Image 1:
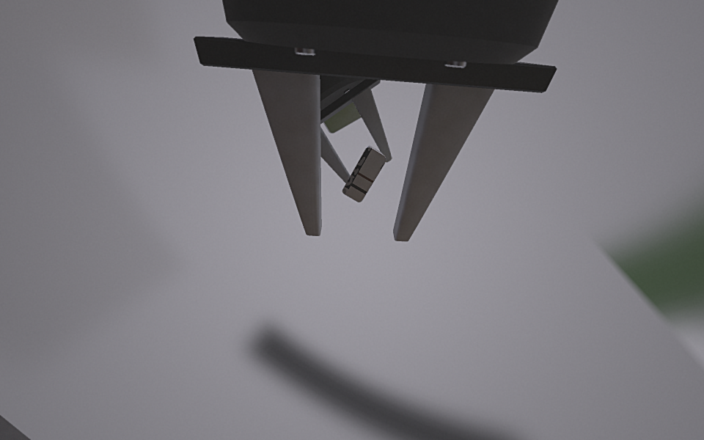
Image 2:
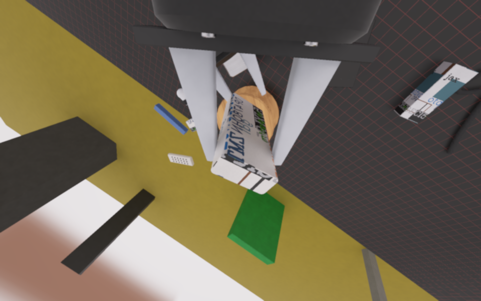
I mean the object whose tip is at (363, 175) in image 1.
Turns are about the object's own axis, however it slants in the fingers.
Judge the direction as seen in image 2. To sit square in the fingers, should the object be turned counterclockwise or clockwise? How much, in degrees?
29° counterclockwise
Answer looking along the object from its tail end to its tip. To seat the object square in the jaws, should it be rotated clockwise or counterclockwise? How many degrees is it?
29° counterclockwise
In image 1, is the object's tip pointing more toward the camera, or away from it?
Toward
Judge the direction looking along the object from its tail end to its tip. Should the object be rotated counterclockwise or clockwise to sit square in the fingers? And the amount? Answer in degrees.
29° counterclockwise
